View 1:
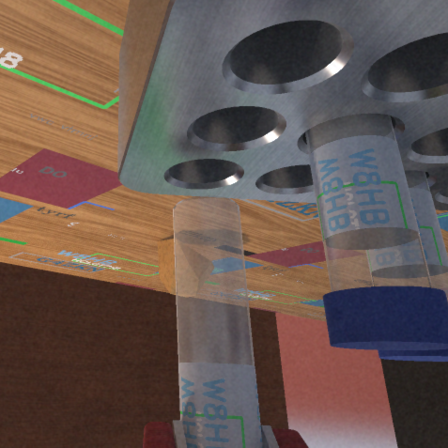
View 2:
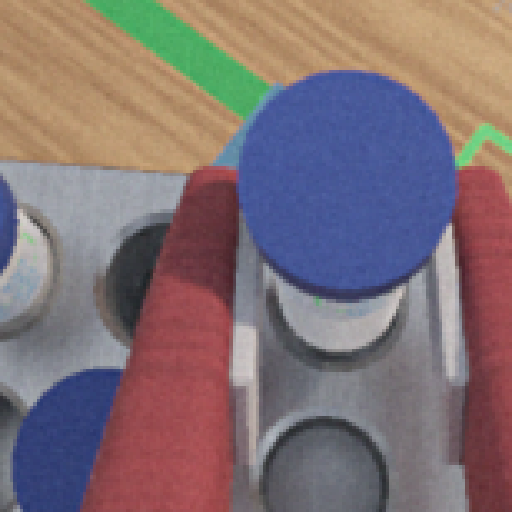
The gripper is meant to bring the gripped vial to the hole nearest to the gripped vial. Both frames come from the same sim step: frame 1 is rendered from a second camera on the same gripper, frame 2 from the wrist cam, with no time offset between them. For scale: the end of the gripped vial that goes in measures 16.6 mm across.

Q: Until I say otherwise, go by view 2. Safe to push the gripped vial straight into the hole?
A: Yes. It's lined up and straight, so slide it straight in.
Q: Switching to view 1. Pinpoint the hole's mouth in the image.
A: (203, 175)
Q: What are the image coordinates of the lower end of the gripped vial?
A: (205, 205)
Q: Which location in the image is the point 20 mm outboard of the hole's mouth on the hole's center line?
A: (208, 249)
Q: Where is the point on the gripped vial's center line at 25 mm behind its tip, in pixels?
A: (211, 305)
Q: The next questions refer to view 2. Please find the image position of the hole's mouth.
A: (338, 297)
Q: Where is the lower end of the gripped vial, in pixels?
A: (338, 289)
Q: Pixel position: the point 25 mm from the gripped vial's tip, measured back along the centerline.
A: (340, 262)
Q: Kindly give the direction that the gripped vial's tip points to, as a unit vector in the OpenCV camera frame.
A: [0.00, 0.39, 0.92]
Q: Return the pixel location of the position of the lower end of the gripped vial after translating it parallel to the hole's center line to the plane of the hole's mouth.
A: (338, 297)
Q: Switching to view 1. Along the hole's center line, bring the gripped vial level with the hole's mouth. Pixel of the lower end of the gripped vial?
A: (203, 175)
